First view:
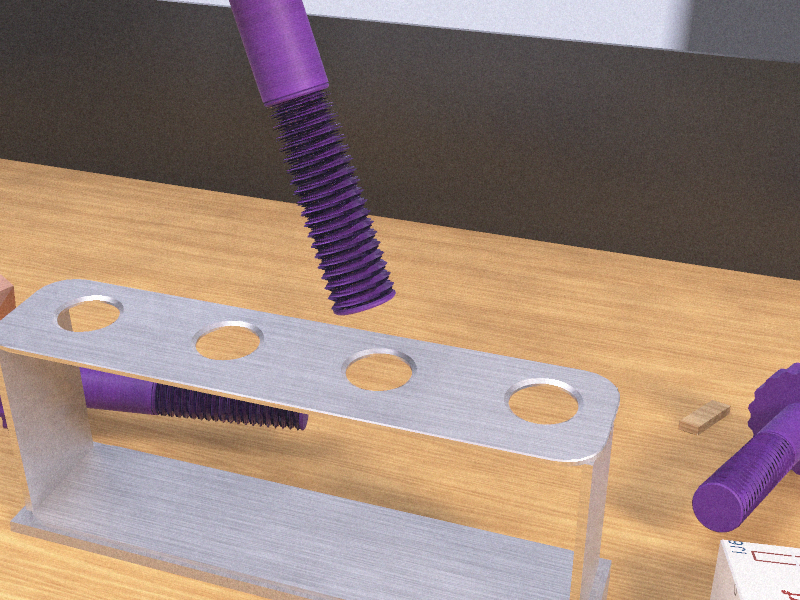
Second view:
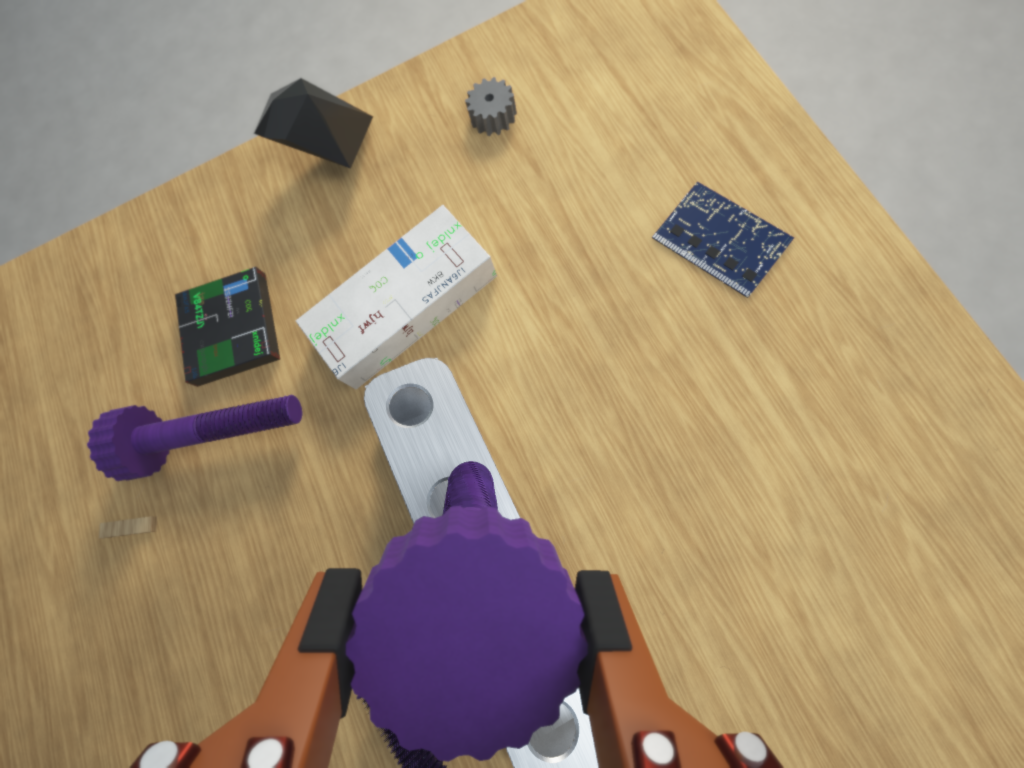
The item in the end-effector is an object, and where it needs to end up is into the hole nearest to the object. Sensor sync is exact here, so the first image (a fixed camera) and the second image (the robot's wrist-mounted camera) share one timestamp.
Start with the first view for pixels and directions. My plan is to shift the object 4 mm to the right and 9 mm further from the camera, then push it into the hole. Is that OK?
No. Swing the object's tail end 16 degrees to the right and 19 degrees nearer to the camera, pivoting on its leading end. Then make that move, and slide it straight in.
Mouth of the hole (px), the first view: (378, 369)
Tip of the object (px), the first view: (365, 304)
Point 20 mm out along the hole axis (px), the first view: (377, 314)
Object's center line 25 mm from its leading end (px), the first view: (338, 223)
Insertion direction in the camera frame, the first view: [0.01, 0.86, 0.51]
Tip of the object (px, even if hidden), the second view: (470, 482)
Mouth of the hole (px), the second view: (451, 501)
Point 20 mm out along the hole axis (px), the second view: (451, 494)
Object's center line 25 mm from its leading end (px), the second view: (470, 500)
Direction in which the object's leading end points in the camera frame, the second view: [-0.07, -0.08, 0.99]
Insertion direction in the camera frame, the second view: [-0.09, 0.35, 0.93]
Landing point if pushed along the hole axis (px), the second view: (469, 493)
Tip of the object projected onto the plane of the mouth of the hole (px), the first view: (367, 385)

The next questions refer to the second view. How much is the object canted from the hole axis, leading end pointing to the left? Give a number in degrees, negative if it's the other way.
-1
